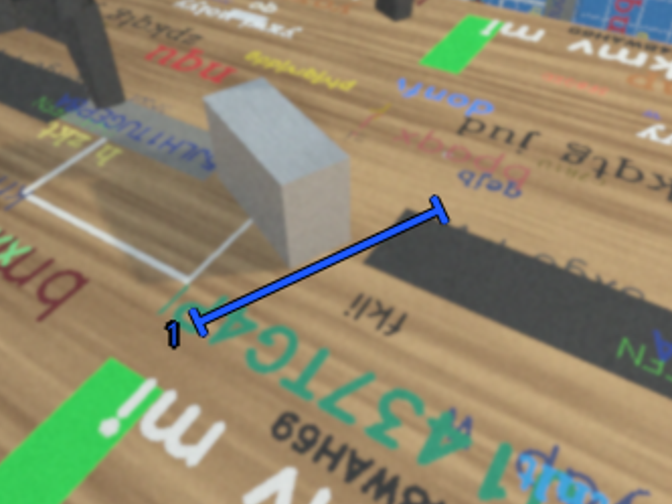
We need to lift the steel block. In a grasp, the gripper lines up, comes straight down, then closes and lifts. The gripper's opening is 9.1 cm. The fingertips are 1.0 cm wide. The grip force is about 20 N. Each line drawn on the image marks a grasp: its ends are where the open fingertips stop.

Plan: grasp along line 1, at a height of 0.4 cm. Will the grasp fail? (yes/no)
yes
